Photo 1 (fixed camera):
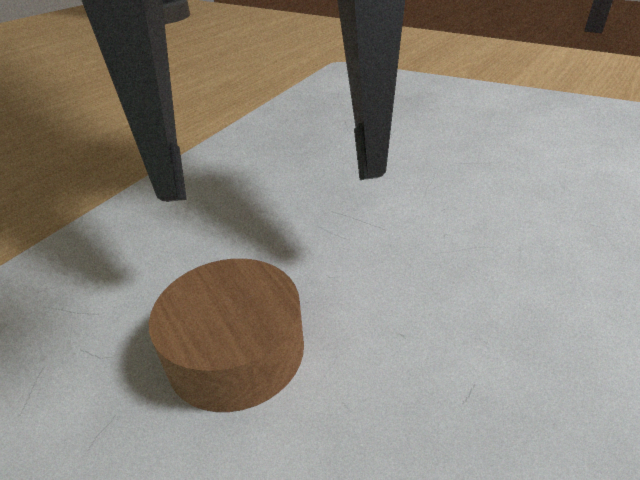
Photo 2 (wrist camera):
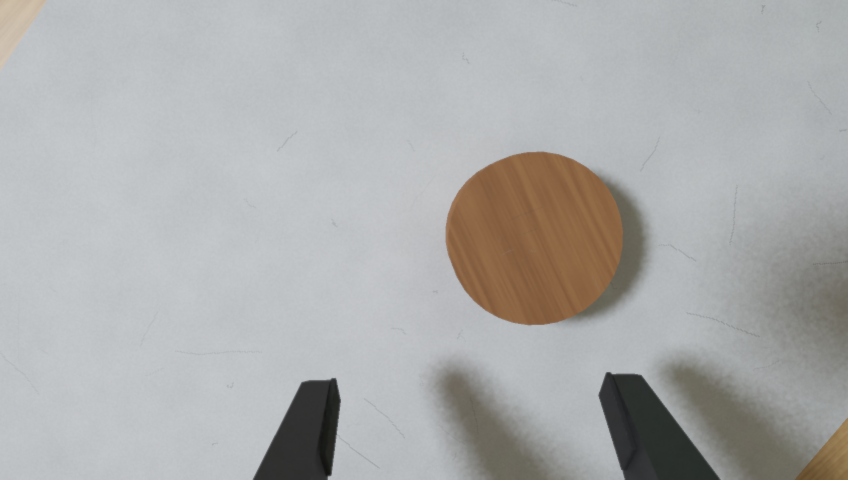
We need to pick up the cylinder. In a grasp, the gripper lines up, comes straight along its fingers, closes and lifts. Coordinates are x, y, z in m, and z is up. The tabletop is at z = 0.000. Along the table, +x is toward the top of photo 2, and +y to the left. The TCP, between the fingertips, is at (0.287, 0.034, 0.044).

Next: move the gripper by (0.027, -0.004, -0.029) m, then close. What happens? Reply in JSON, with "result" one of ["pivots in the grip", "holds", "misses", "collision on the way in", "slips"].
{"result": "collision on the way in"}

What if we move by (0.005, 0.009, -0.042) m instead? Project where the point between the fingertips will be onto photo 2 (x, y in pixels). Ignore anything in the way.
(430, 322)

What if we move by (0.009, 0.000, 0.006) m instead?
(472, 359)

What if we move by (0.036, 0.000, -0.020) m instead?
(464, 230)

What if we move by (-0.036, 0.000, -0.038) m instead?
(458, 453)

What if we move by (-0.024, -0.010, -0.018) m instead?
(499, 448)

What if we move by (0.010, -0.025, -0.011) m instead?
(563, 334)
